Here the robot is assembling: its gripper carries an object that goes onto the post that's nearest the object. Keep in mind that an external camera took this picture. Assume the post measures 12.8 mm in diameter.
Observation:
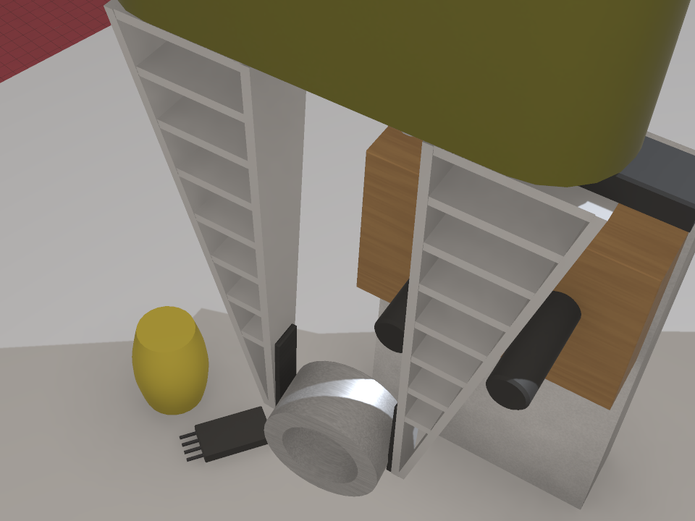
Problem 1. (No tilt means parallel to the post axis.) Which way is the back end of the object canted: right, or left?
It's canted right.

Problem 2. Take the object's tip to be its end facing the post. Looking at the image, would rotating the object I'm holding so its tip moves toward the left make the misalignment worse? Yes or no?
Yes

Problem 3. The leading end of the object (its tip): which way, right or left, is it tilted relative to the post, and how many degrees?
Left, 5°

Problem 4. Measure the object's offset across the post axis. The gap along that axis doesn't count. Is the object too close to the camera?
No.

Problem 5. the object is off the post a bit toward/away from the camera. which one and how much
away, 4 mm
